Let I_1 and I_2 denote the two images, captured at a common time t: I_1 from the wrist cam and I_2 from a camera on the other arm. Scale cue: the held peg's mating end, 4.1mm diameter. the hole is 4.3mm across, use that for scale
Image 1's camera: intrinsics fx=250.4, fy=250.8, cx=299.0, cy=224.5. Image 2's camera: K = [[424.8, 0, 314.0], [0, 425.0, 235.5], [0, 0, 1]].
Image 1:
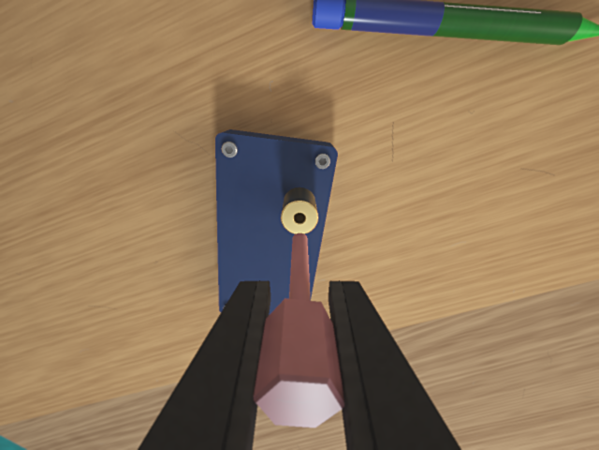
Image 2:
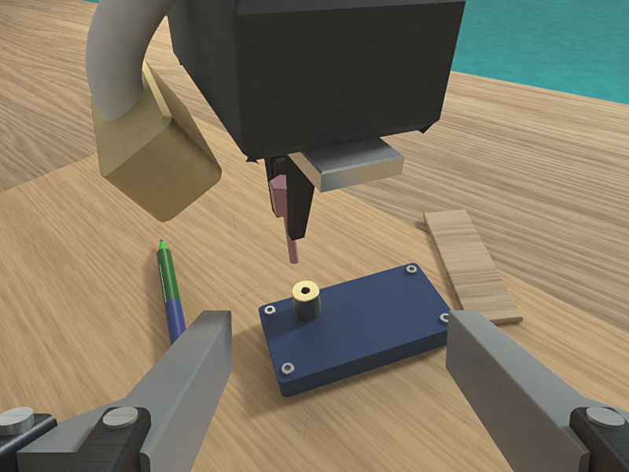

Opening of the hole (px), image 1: x=299, y=218
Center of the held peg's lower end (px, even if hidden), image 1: x=299, y=238
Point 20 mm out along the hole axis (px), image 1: x=299, y=248
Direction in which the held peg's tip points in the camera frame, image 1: [0.00, -0.44, 0.90]
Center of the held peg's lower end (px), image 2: x=294, y=261
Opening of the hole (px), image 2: x=305, y=290
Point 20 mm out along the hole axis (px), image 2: x=301, y=260
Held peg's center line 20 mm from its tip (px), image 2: x=289, y=227
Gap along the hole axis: 21 mm
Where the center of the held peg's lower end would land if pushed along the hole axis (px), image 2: x=298, y=292
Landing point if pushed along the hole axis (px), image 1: x=299, y=209

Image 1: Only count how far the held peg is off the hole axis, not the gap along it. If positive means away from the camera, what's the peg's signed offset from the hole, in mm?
-3 mm
